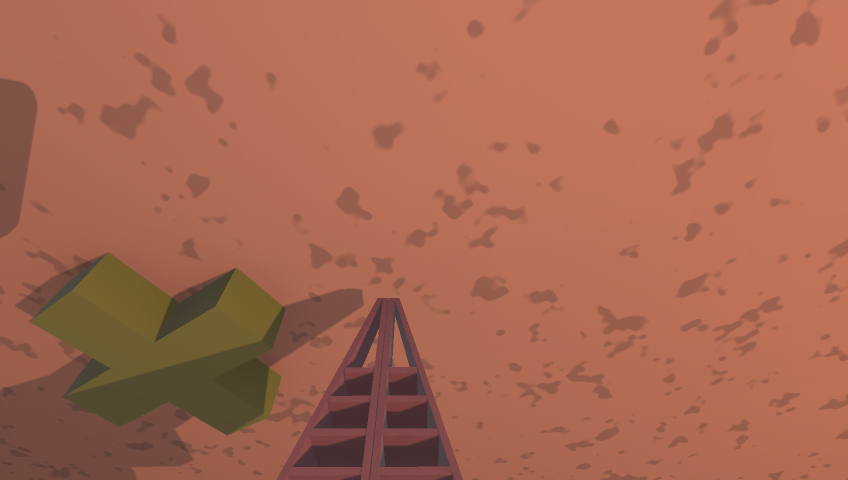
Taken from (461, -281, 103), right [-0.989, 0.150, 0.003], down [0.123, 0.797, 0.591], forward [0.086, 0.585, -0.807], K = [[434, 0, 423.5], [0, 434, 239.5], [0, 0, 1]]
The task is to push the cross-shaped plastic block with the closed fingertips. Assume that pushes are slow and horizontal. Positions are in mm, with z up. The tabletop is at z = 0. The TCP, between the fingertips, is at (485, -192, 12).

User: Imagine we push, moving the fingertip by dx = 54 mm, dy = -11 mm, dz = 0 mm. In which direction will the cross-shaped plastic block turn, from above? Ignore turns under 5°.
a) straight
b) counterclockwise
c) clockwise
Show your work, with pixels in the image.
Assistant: The push goes from (389, 307) to (199, 299).
In the image, it goes mostly left.
The center of mass is at (173, 353). Projected to the push's height, it's at (169, 360).
The push's line passes above the center of mass.
Pushing left, above the center of mass, turns it counterclockwise.
Answer: b
